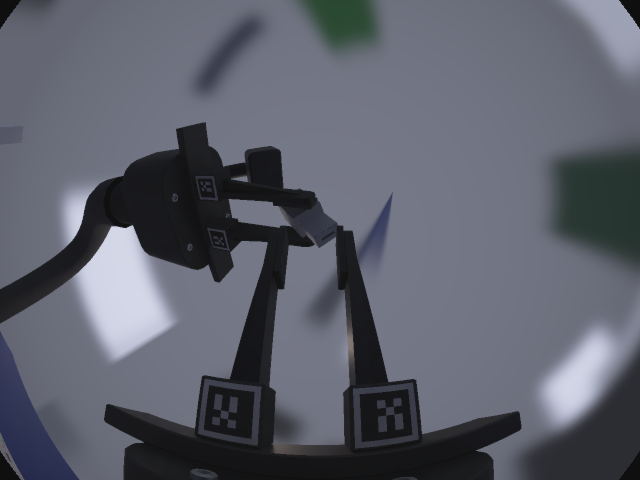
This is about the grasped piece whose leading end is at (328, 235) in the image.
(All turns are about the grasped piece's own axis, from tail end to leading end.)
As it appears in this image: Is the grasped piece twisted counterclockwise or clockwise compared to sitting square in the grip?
counterclockwise

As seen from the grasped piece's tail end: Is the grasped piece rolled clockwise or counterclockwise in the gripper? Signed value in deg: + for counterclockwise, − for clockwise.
-20

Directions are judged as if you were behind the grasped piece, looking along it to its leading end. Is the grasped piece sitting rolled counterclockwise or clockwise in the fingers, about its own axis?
clockwise

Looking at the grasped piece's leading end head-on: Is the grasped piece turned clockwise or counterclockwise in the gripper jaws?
counterclockwise

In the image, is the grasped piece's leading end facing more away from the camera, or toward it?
toward
